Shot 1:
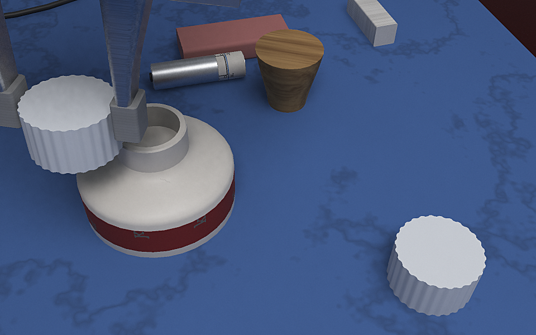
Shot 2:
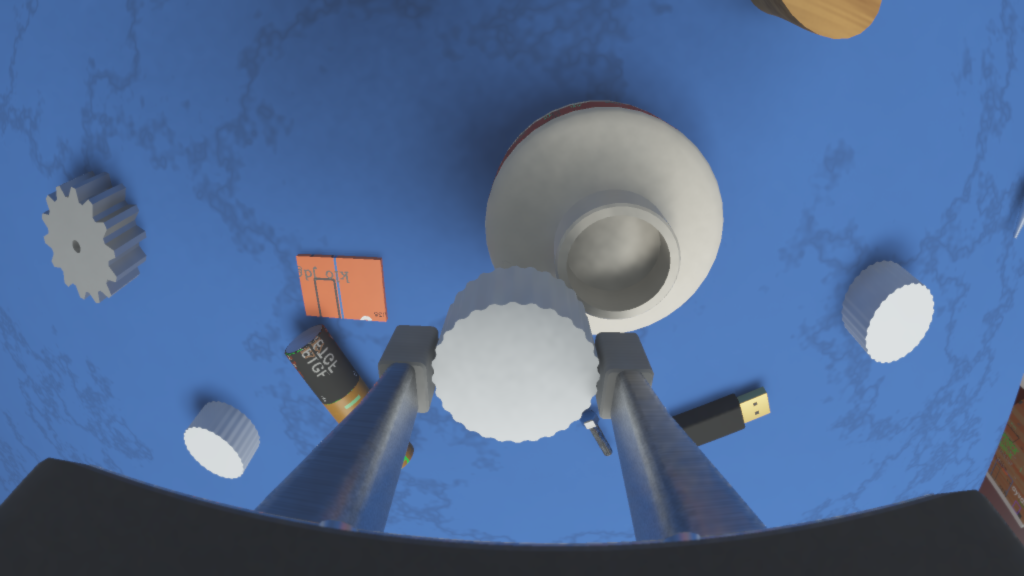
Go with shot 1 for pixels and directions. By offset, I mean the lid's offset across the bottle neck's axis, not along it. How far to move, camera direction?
5.5 mm away from the camera.
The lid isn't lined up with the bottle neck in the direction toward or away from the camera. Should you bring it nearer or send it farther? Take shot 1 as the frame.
Farther
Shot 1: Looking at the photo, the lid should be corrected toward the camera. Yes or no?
No
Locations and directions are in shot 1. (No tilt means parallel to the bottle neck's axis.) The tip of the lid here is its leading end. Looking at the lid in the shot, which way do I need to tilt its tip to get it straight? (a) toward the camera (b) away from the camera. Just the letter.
b
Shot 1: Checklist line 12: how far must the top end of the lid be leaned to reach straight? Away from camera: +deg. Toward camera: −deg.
-3°
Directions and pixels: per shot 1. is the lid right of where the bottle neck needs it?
no
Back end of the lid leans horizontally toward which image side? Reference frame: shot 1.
Right
